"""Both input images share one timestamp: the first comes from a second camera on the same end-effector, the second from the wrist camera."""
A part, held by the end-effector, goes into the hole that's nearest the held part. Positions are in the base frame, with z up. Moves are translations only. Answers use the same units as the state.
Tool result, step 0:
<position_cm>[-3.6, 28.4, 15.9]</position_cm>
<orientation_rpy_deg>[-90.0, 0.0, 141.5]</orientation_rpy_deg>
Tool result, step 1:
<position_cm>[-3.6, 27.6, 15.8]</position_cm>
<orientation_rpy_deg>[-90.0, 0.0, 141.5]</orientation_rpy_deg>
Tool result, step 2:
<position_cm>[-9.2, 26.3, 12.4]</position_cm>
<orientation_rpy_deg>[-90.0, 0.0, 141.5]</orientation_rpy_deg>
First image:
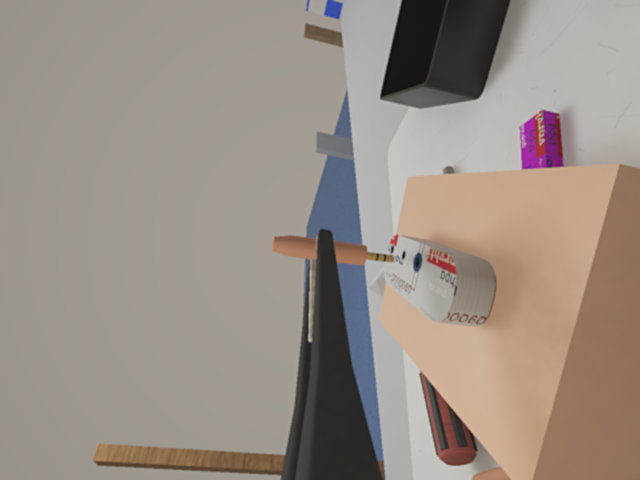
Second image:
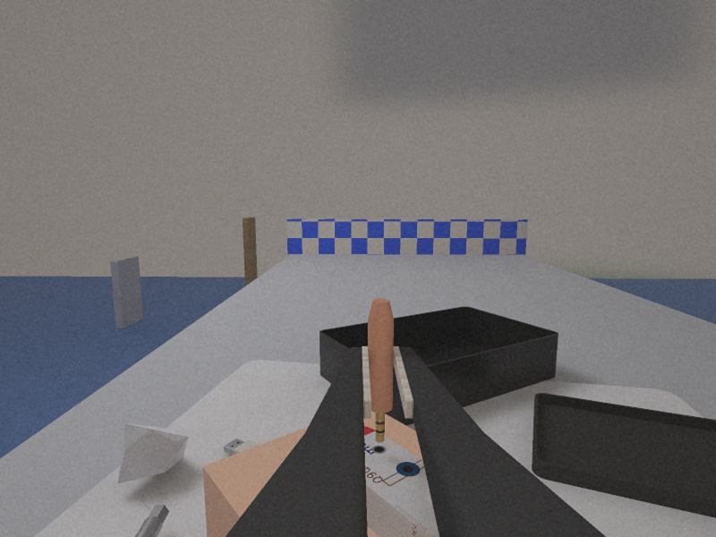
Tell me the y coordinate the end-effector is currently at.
26.3 cm
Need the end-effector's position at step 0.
[-3.6, 28.4, 15.9]
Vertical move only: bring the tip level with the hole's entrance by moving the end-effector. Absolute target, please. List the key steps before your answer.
Now at [-9.2, 26.3, 12.4]
Move by [0.0, 0.0, -0.6]
x: -9.2 + 0.0 = -9.2
y: 26.3 + 0.0 = 26.3
z: 12.4 - 0.6 = 11.8
Final answer: [-9.2, 26.3, 11.8]
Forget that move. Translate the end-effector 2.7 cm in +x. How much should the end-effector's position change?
[2.7, 0.0, 0.0]
